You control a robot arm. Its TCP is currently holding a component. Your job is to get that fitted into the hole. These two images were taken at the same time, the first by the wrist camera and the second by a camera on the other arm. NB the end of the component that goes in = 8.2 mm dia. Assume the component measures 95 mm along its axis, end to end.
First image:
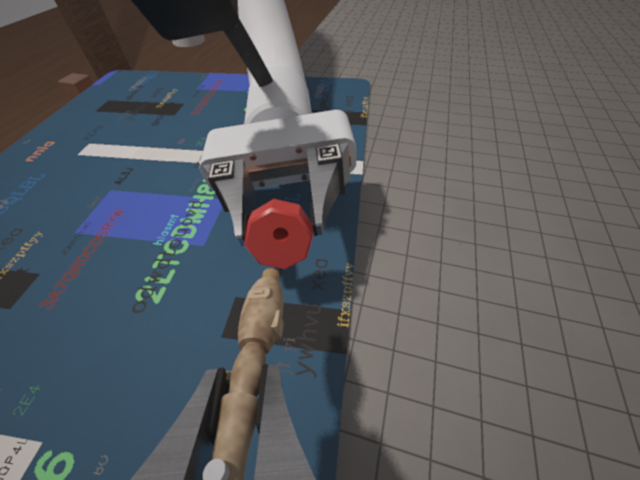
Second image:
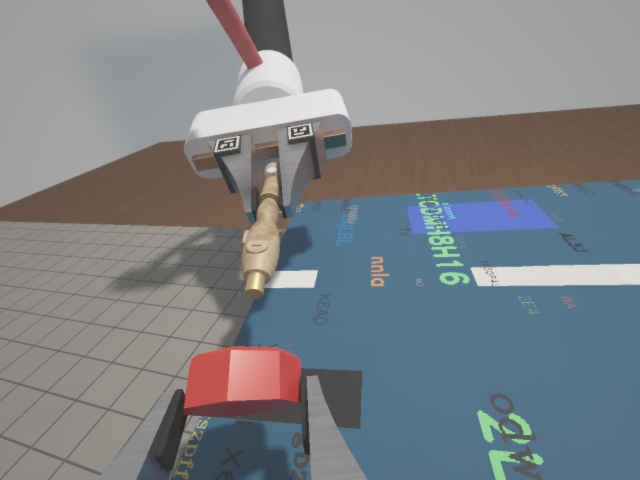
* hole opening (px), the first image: [280, 234]
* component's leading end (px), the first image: [271, 274]
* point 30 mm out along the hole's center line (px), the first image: [275, 261]
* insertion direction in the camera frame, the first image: [-0.02, -0.45, 0.89]
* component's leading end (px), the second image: [253, 294]
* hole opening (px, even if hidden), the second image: [236, 358]
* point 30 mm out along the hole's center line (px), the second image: [241, 284]
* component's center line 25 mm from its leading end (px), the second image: [261, 251]
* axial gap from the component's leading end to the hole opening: 29 mm
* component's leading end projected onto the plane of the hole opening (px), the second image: [251, 362]
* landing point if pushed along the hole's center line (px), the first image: [277, 247]
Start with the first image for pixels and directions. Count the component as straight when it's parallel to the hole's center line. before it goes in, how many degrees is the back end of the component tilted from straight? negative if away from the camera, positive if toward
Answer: -10.6°
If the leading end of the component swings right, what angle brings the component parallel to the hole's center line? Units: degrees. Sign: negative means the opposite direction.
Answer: -0.5
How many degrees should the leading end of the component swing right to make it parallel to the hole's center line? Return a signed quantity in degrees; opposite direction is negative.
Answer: -0.5
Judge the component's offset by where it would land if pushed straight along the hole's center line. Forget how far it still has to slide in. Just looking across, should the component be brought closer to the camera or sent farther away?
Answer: closer
